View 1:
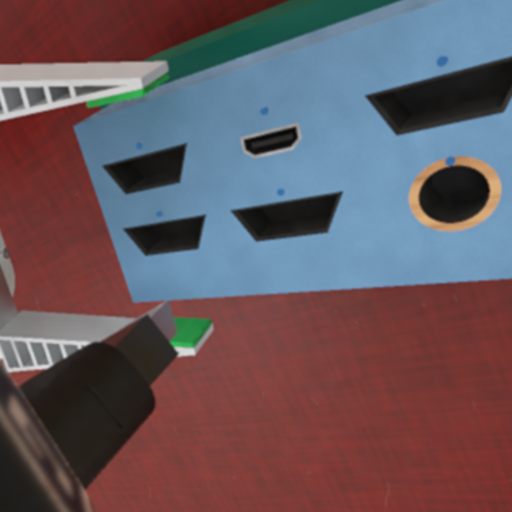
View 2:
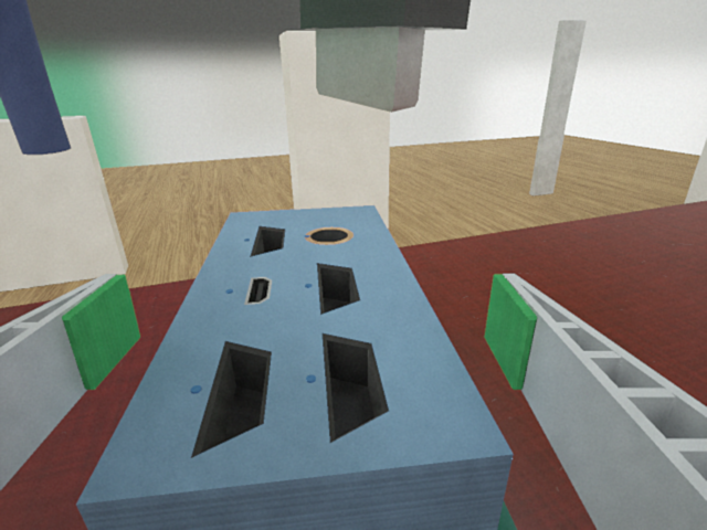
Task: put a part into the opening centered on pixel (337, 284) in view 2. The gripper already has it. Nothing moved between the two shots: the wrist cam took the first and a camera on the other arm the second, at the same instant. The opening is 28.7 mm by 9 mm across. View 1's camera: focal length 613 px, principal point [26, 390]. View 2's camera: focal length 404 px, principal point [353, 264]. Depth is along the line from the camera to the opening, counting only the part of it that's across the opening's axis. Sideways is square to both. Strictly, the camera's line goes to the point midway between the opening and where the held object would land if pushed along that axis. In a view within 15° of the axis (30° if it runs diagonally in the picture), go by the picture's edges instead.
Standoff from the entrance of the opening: 5.02 cm
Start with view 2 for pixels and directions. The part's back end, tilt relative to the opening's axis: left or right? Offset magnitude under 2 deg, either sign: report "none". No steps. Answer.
Right
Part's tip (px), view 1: [146, 330]
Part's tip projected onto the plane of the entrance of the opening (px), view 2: [369, 321]
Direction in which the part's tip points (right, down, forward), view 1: [0.63, -0.60, 0.49]
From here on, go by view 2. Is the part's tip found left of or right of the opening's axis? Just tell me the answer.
Right
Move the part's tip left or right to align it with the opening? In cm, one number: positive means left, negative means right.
0.84
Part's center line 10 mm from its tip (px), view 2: [371, 42]
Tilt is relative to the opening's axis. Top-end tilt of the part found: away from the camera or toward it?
The top end is tilted 4° toward the camera.
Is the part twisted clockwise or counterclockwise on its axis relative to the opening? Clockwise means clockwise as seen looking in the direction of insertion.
Counterclockwise
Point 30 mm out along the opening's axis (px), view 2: [333, 181]
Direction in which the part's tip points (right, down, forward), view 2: [-0.03, 0.88, 0.48]
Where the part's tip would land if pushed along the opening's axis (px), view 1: [225, 248]
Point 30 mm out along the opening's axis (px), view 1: [244, 267]
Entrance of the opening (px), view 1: [286, 219]
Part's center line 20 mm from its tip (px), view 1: [103, 373]
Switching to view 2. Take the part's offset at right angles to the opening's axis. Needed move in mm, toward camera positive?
-19.8 mm
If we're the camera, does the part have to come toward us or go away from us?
away from us
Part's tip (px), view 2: [368, 101]
